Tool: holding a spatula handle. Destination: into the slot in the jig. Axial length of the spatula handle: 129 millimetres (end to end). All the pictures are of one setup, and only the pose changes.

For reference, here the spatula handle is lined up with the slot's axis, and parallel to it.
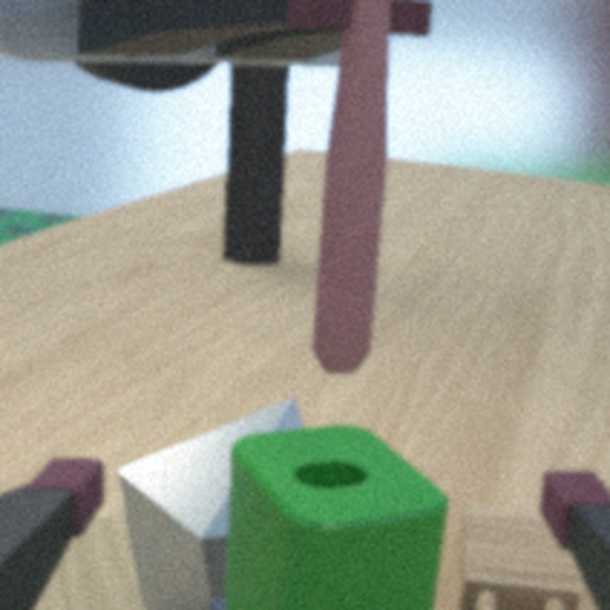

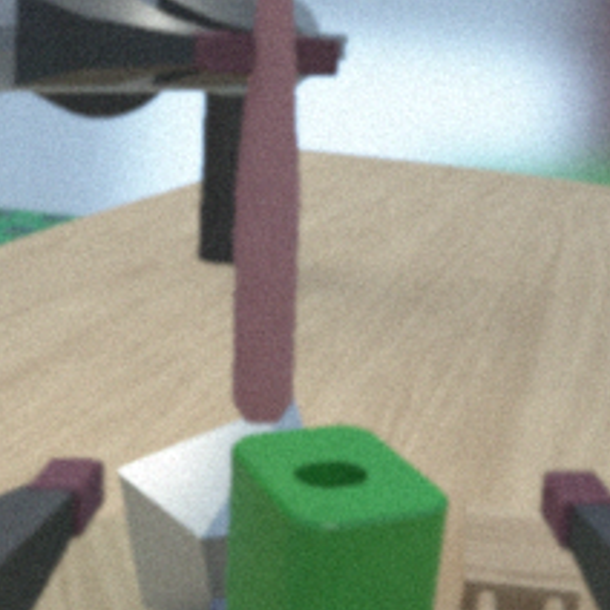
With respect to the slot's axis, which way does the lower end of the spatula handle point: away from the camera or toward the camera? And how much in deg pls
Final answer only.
toward, 3 deg
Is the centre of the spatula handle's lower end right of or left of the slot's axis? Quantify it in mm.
left, 14.5 mm
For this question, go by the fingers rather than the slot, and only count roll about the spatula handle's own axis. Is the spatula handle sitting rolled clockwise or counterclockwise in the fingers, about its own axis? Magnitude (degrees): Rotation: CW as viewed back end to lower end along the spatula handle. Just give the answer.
clockwise, 15 deg
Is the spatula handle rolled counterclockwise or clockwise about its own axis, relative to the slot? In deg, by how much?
clockwise, 15 deg

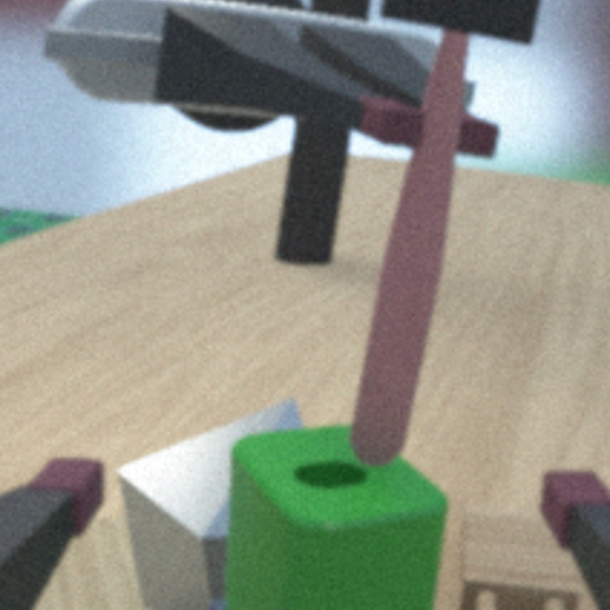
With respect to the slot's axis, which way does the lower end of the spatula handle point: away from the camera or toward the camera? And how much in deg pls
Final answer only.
away, 1 deg
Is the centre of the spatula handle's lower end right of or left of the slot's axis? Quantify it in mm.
right, 8.4 mm
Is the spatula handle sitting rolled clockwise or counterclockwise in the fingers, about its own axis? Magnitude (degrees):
clockwise, 9 deg
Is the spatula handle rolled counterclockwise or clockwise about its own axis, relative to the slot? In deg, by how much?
clockwise, 12 deg

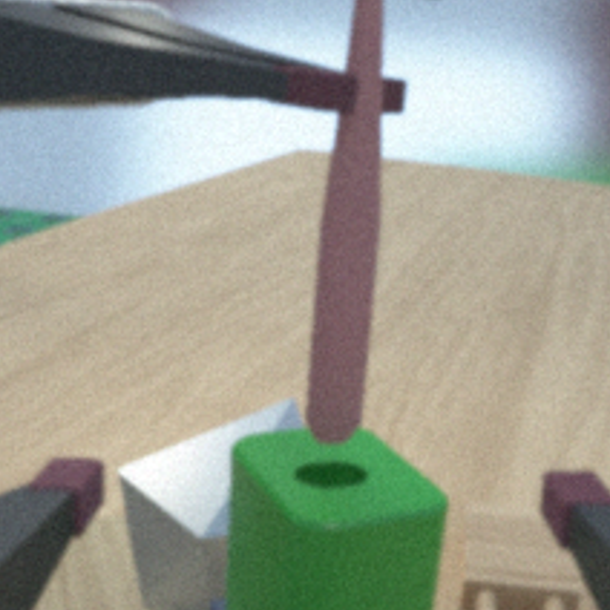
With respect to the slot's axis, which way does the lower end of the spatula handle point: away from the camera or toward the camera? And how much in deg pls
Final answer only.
0 deg
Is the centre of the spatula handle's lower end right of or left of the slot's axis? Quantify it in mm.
left, 0.5 mm
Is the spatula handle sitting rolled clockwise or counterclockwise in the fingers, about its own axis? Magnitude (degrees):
clockwise, 28 deg
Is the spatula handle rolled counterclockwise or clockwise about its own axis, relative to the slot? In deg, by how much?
0 deg

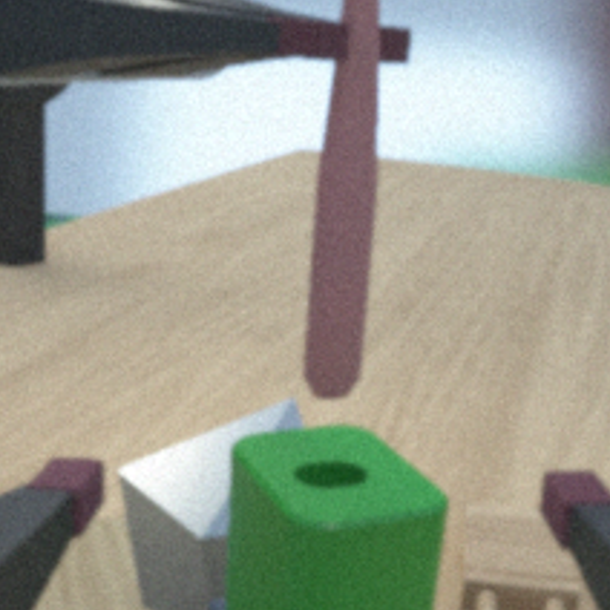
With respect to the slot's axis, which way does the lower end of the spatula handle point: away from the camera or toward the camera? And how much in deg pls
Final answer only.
0 deg
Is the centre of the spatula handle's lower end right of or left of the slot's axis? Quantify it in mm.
left, 1.5 mm
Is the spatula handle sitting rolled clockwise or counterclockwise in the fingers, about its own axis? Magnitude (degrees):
clockwise, 18 deg
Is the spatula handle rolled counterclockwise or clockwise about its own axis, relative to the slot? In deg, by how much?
0 deg

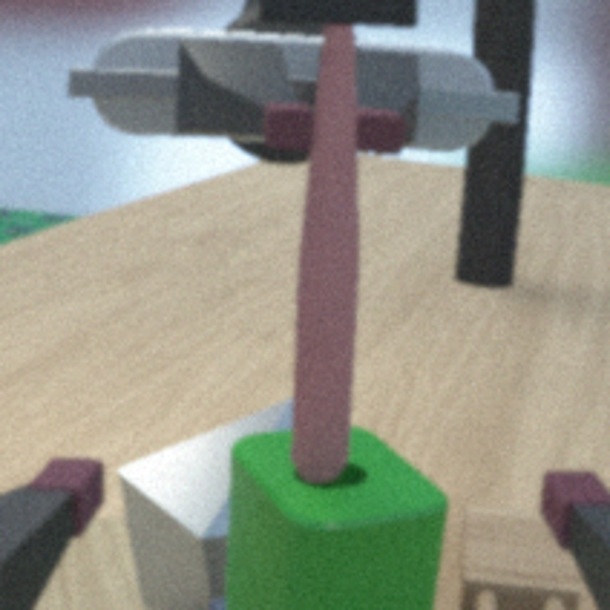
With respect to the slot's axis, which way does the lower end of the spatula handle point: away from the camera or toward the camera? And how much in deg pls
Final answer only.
away, 1 deg
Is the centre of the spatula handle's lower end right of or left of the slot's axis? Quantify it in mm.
left, 2.5 mm
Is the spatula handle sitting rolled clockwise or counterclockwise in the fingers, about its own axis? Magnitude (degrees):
counterclockwise, 16 deg
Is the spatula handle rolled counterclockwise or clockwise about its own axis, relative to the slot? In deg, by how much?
clockwise, 3 deg

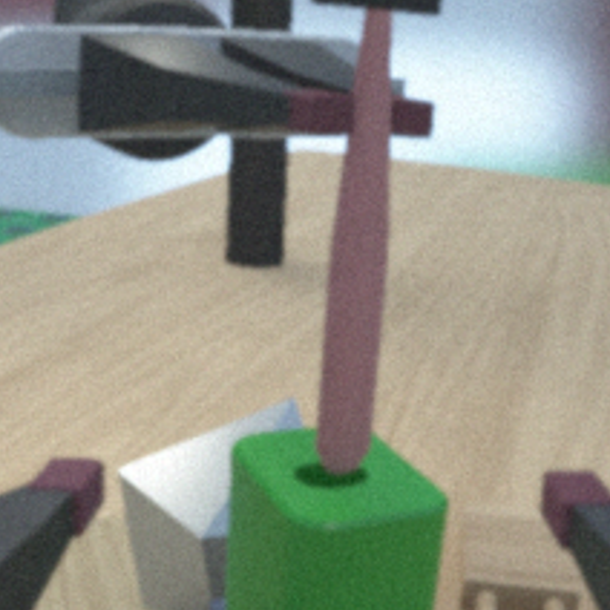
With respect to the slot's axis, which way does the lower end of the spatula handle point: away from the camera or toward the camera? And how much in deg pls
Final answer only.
0 deg
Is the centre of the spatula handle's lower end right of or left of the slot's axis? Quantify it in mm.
right, 1.9 mm
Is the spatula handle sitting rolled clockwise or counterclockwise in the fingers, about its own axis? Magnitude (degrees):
counterclockwise, 16 deg
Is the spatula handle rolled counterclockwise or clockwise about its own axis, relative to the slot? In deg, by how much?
counterclockwise, 16 deg

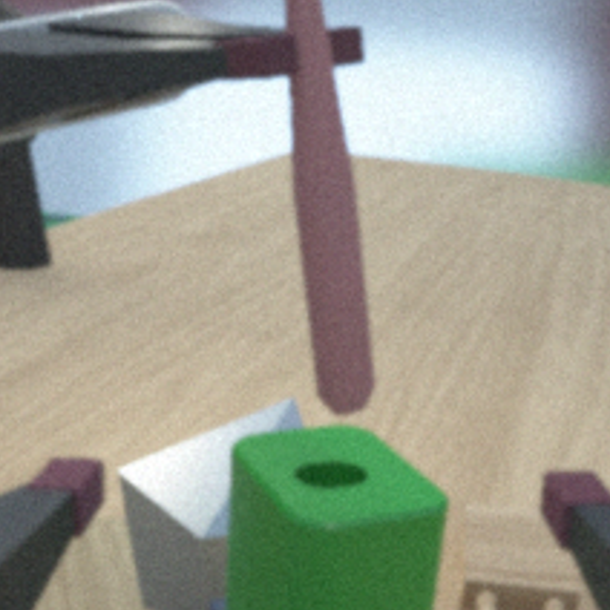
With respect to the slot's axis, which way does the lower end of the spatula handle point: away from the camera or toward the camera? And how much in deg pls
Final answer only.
away, 2 deg
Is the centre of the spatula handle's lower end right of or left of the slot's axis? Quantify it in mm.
right, 2.3 mm
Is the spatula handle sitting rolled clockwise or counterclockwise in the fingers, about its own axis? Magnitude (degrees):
clockwise, 16 deg
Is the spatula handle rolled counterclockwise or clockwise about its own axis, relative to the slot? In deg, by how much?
counterclockwise, 4 deg
